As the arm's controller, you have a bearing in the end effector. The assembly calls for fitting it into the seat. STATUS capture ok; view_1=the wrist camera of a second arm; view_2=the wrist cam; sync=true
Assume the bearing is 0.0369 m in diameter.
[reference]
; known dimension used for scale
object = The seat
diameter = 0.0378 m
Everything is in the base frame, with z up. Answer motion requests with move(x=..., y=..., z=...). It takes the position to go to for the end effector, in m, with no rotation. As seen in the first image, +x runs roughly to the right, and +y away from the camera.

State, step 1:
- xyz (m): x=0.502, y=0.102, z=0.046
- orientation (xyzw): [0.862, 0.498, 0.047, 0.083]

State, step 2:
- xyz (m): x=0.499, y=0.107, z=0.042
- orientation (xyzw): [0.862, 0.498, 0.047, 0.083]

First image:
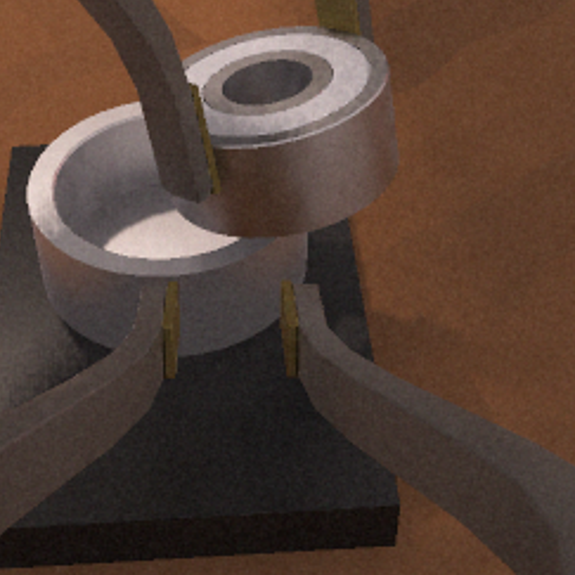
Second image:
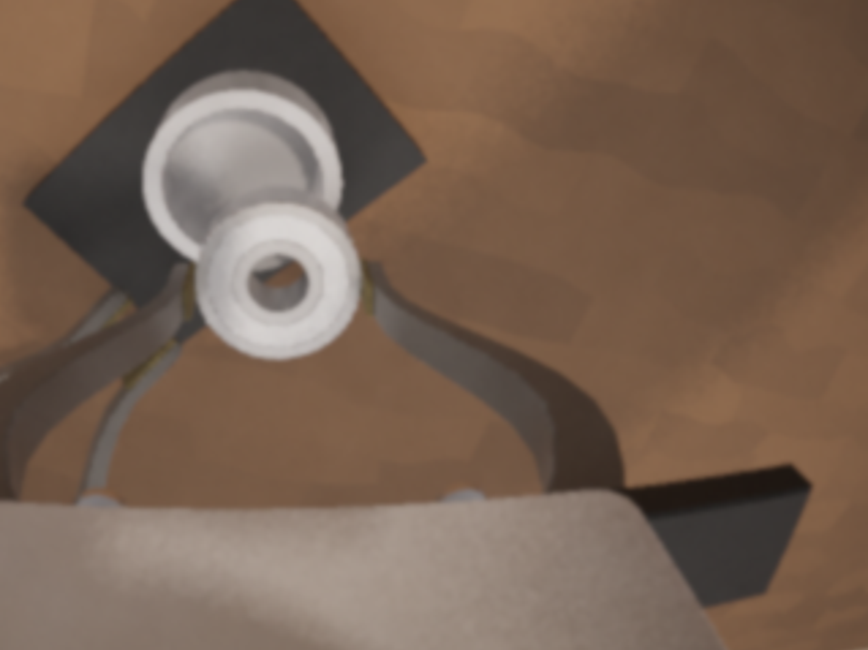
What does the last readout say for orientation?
[0.862, 0.498, 0.047, 0.083]
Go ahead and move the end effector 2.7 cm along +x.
move(x=0.526, y=0.107, z=0.042)
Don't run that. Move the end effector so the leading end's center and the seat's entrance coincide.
move(x=0.480, y=0.109, z=0.037)
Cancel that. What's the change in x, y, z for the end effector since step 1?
x=-0.003, y=0.005, z=-0.004
